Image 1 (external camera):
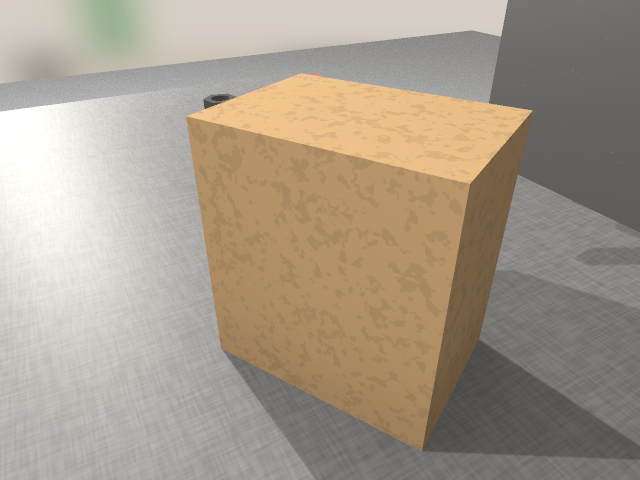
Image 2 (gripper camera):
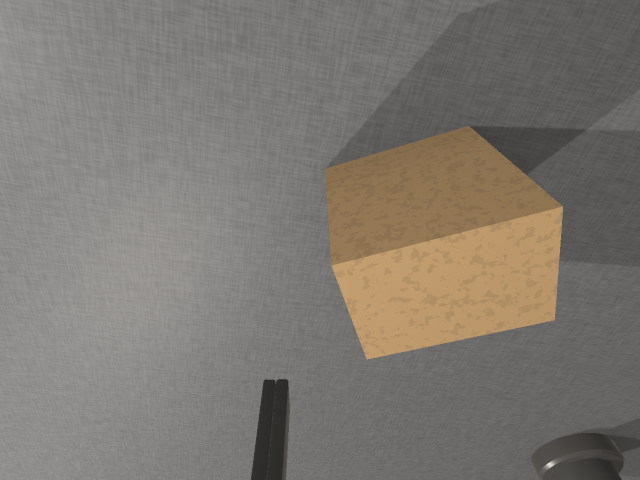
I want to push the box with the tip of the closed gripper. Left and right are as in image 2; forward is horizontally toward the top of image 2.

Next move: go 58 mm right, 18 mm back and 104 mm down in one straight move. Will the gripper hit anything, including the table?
Yes
